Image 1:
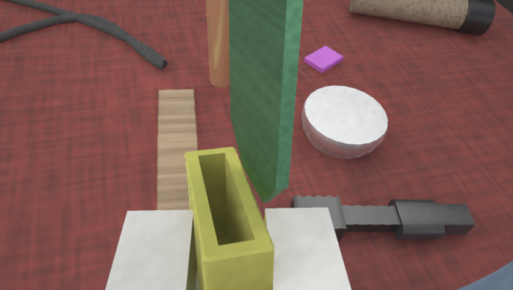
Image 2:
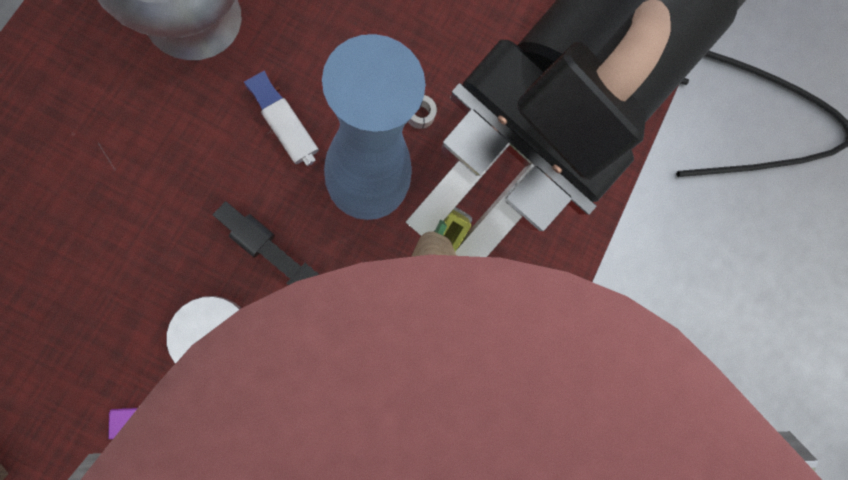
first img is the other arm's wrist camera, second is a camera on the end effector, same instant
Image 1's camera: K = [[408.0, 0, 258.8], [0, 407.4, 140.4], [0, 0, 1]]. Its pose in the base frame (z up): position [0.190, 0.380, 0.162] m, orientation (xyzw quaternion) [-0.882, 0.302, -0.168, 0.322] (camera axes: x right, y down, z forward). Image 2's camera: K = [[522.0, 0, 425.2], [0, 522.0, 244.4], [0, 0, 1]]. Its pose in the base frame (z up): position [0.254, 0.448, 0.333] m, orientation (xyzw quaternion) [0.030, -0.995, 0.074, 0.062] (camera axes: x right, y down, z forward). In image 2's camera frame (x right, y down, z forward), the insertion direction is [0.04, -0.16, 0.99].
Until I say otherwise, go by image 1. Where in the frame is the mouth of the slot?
(222, 191)

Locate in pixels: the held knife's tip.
(254, 183)

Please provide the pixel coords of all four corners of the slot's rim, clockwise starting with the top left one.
(197, 155), (224, 152), (255, 239), (218, 245)

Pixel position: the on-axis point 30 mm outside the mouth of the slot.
(215, 27)

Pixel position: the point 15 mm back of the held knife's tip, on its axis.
(256, 112)

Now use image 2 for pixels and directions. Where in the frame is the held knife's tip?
(430, 243)

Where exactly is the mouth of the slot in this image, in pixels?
(442, 249)

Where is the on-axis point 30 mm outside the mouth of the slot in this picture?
(441, 262)

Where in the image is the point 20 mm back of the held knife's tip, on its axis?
(430, 248)

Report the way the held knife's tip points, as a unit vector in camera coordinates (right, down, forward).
[0.01, -0.10, 0.99]

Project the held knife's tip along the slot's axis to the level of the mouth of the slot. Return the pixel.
(430, 243)

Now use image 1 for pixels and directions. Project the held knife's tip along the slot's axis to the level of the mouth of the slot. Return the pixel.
(254, 186)

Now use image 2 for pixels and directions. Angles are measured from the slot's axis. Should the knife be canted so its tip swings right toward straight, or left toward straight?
Right

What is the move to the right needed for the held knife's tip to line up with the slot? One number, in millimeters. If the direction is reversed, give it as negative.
5.4

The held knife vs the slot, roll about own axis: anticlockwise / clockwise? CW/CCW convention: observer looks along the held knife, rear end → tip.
anticlockwise

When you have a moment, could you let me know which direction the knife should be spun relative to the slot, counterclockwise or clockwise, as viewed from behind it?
Clockwise

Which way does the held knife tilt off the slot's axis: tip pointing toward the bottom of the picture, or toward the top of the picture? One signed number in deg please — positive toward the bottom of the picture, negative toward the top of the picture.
3

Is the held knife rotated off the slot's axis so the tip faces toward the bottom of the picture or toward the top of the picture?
down

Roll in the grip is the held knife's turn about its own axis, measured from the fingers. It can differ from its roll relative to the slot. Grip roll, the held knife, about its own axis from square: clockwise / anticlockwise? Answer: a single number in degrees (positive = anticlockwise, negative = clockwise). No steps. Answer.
-27

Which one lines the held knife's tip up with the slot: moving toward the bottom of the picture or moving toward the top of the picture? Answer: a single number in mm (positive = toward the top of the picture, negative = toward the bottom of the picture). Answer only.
-3.0

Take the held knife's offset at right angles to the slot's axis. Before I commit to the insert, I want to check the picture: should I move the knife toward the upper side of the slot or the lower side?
Move it toward the lower side in the picture.
